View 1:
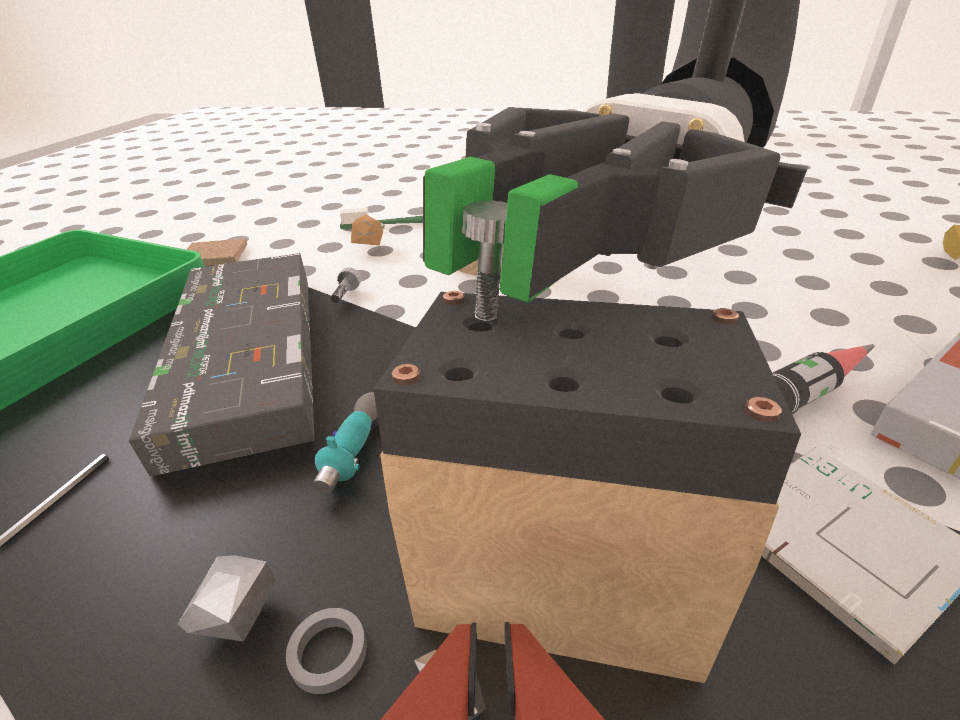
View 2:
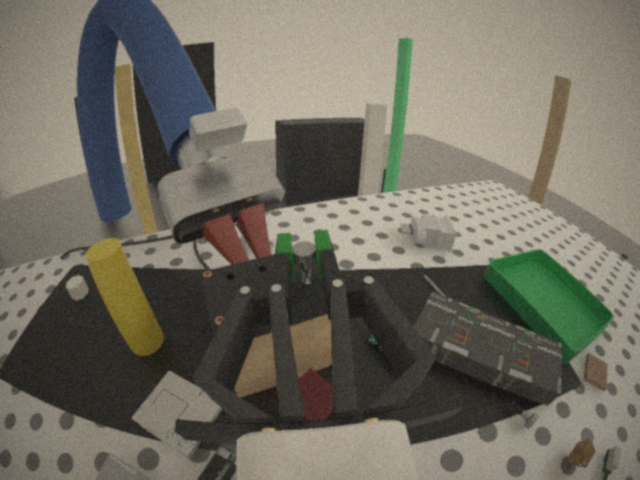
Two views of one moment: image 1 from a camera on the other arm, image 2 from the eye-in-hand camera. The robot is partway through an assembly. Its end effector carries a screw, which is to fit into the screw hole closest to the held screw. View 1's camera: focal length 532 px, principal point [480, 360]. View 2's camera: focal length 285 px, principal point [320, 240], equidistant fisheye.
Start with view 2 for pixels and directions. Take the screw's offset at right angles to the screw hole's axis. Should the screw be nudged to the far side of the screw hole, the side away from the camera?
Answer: Yes

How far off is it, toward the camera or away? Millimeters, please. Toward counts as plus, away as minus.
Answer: +1.9 mm

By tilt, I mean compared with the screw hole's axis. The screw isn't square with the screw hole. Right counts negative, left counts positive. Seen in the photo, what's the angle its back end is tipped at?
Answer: 5.8°
